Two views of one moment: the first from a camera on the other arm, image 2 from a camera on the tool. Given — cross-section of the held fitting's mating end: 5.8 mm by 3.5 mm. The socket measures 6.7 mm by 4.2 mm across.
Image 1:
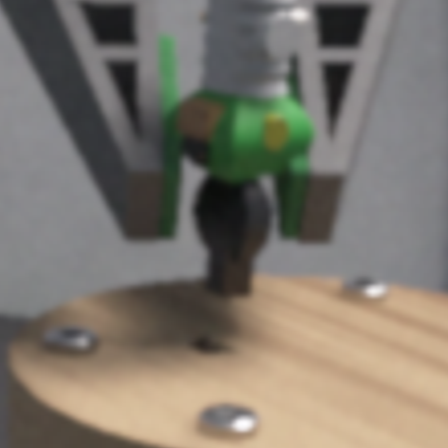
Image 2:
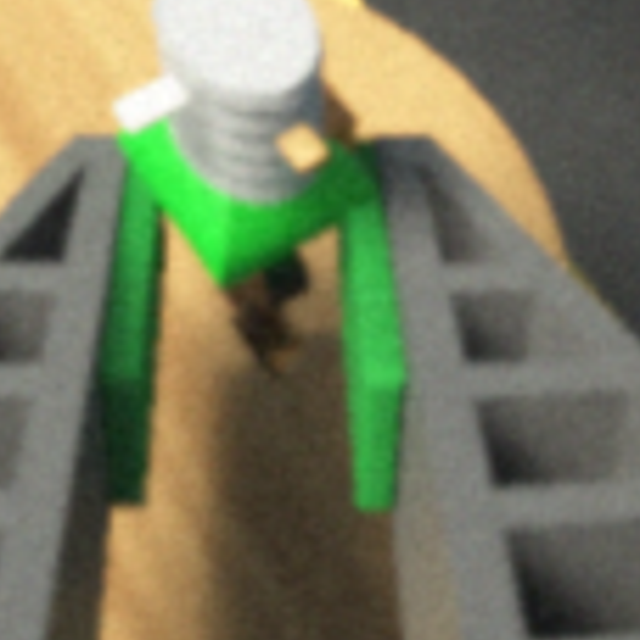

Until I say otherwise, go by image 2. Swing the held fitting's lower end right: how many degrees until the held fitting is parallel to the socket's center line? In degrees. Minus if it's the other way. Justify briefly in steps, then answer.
Lower end at [251, 297]
30 mm back along its center line: [241, 81]
If it were straight, that would be at [251, 96]
The difference has a component of 10.6 px left
At about 16.8 px/mm, that's 10.6 / 16.8 = 0.6 mm
Its top leans asin(0.6 / 30) = 1° that way, so its lower end points right
=> -1
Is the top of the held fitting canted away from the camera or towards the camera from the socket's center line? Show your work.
If it were straight, the held fitting would be seen about 24° from end-on
It's seen about 26° from end-on
Its top leans 26 - 24 = 2° away from the camera, so its lower end points towards the camera
=> Away
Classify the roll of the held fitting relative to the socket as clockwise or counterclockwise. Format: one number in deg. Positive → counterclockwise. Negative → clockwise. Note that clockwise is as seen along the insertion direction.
1
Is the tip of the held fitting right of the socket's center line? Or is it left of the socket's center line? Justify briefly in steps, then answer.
Lower end at [251, 297], socket at [272, 337]
Gap along the axis ≈ 7.1 mm
Pushed straight in, it lands at [251, 332]
Its miss has a component of 21.2 px left
Scale that way ≈ 12.53 px/mm
Offset = 21.2 / 12.53 = 1.7 mm
=> Left
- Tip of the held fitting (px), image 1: [225, 292]
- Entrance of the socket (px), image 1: [207, 346]
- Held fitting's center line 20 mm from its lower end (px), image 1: [239, 128]
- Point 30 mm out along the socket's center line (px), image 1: [221, 101]
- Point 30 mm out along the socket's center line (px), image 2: [278, 161]
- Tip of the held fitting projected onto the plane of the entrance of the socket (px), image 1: [221, 348]
